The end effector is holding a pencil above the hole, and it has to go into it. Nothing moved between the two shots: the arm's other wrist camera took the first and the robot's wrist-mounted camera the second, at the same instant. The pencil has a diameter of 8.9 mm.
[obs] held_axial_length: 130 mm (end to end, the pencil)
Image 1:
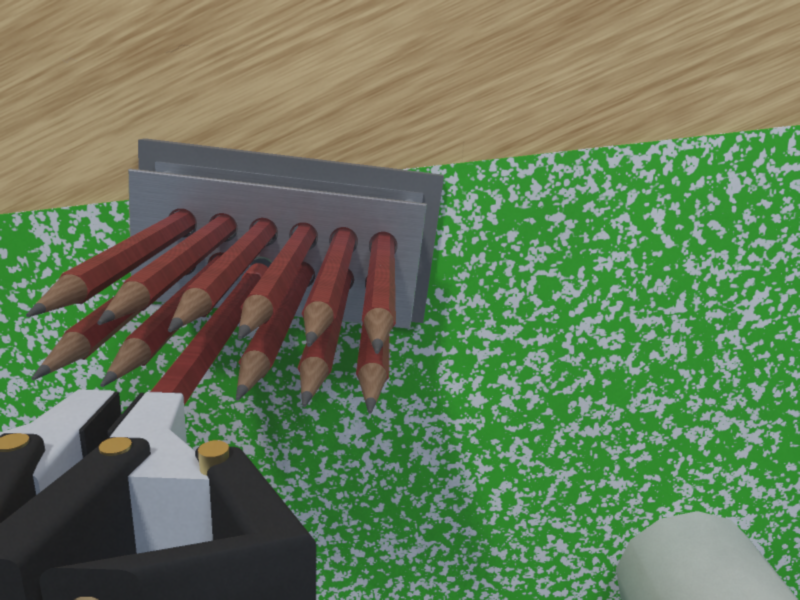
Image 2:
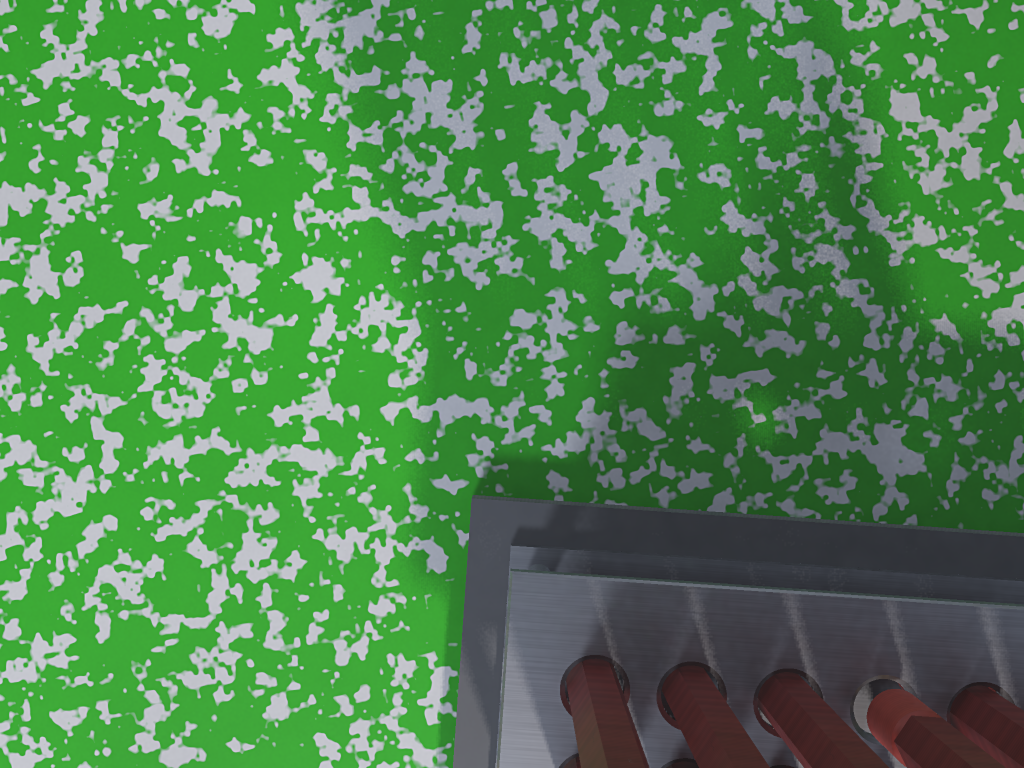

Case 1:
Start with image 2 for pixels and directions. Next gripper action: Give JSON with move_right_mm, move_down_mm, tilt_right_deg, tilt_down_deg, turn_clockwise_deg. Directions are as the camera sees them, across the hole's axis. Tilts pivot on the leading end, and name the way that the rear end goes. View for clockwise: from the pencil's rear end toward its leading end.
{"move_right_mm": 0.0, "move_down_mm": 0.3, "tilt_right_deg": 0, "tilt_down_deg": 0, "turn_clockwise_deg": 0}
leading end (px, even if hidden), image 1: [259, 273]
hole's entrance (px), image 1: [261, 270]
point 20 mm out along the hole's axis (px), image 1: [250, 285]
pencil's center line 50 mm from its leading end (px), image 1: [226, 318]
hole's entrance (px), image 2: [885, 710]
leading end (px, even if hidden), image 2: [893, 715]
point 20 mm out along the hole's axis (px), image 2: [934, 753]
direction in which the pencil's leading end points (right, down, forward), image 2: [0.00, 0.00, 1.00]
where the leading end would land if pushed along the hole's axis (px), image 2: [885, 708]
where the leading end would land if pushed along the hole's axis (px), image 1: [261, 271]
